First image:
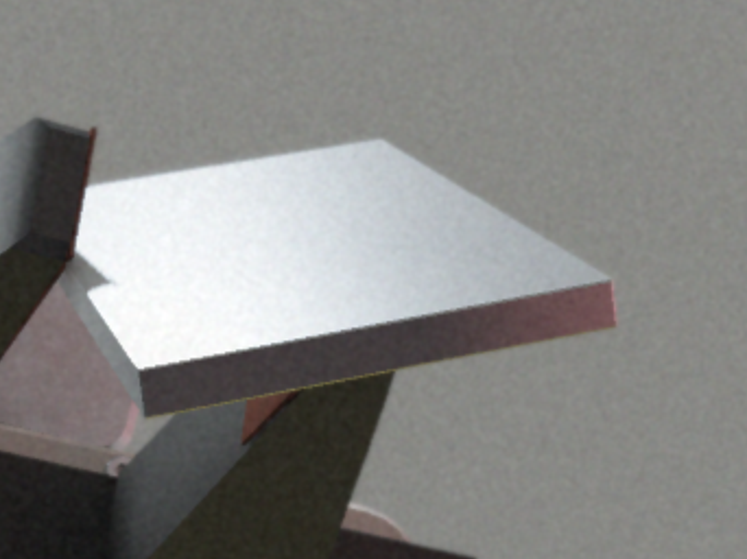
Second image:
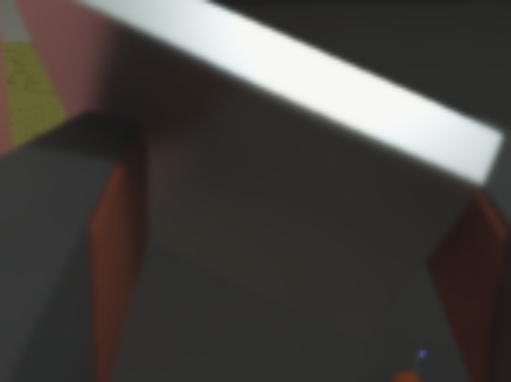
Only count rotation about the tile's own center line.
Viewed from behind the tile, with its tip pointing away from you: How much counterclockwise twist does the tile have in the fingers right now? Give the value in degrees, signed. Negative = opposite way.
-24.9
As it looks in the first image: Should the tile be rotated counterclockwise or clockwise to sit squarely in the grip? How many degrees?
24.9° clockwise
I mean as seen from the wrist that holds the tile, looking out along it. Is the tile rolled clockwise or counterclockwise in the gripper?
Clockwise
